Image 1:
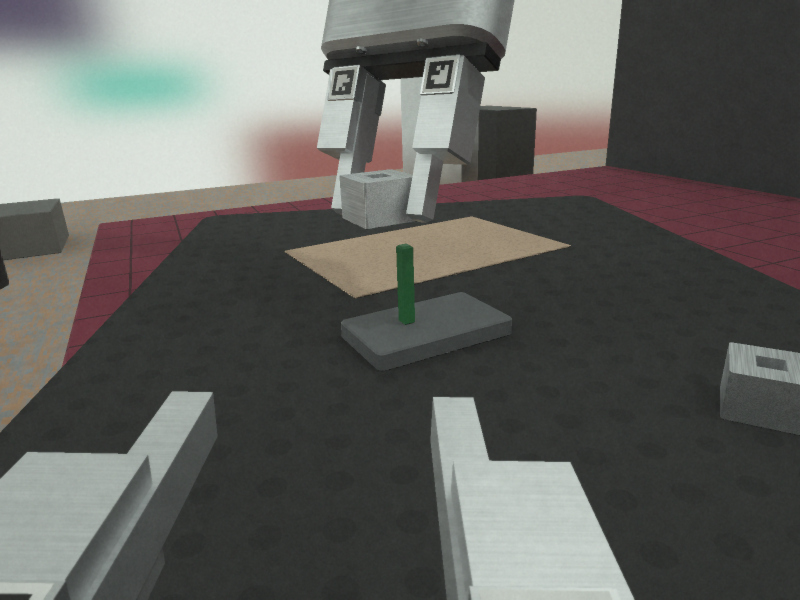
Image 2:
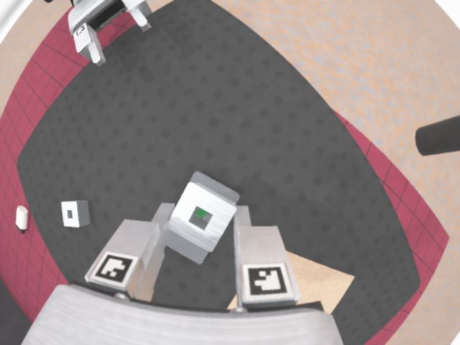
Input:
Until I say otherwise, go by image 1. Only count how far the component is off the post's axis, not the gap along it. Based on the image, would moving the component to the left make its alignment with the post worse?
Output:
Yes
